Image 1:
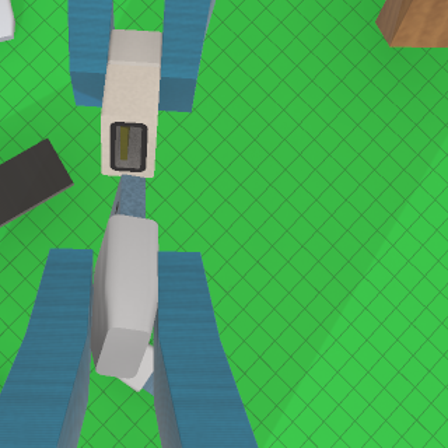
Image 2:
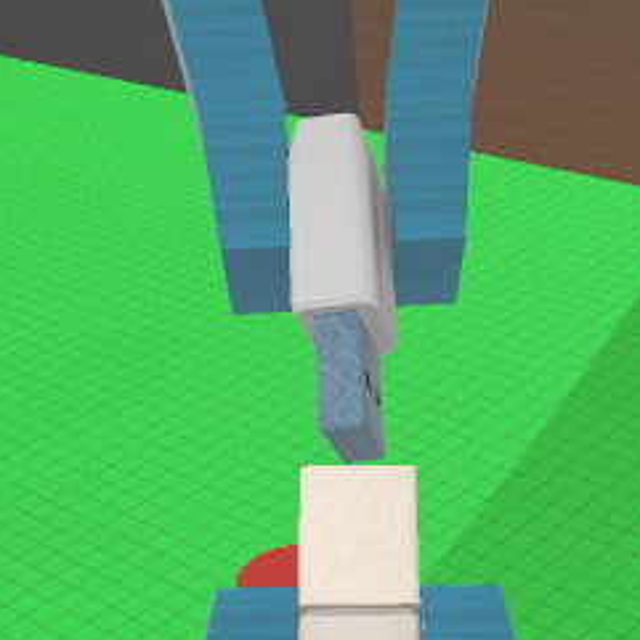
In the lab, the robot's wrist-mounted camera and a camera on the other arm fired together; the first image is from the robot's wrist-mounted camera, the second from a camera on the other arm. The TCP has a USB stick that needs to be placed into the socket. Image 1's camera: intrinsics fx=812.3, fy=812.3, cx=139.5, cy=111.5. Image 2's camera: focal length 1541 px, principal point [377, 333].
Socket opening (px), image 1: [128, 147]
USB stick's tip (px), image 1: [126, 198]
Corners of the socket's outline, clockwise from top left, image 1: [115, 125], [141, 127], [140, 168], [115, 167]
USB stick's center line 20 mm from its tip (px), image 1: [124, 282]
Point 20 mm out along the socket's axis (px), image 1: [120, 237]
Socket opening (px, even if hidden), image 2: [358, 507]
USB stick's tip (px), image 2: [353, 445]
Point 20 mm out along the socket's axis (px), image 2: [356, 325]
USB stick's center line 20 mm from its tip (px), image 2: [343, 260]
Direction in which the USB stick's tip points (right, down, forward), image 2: [0.06, 0.93, -0.36]
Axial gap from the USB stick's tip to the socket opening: 8.6 mm
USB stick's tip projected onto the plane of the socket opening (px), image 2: [354, 525]
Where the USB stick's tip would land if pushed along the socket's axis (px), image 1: [130, 161]

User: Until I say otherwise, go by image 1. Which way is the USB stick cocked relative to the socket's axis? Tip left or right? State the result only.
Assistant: Left

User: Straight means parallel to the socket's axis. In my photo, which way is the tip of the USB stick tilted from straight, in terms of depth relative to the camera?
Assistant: Away from the camera

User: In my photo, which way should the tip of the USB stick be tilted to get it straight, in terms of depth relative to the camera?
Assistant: Toward the camera

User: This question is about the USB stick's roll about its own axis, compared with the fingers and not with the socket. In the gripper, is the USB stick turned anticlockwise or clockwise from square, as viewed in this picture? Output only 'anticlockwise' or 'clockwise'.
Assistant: clockwise

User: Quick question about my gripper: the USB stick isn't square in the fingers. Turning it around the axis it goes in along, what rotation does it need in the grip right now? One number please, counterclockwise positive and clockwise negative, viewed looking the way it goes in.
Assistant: 11°

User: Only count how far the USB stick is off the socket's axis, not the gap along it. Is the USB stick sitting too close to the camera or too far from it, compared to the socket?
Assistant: Too far

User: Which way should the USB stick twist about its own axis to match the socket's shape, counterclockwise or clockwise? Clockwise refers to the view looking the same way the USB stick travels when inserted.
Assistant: Counterclockwise

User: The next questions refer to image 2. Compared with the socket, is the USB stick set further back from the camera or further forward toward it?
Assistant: Further back
